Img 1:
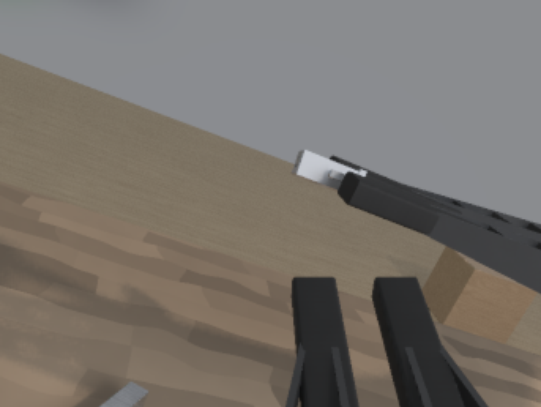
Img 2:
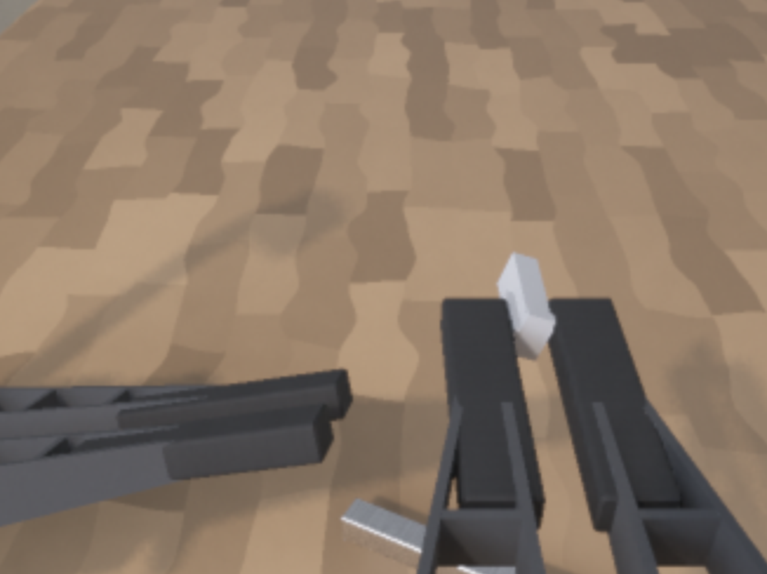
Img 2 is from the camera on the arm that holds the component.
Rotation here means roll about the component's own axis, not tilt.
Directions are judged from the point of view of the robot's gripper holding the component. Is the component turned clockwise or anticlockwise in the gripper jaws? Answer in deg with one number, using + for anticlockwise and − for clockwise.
-18

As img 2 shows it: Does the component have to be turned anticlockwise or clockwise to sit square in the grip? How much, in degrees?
anticlockwise, 18 deg

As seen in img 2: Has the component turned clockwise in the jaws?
yes
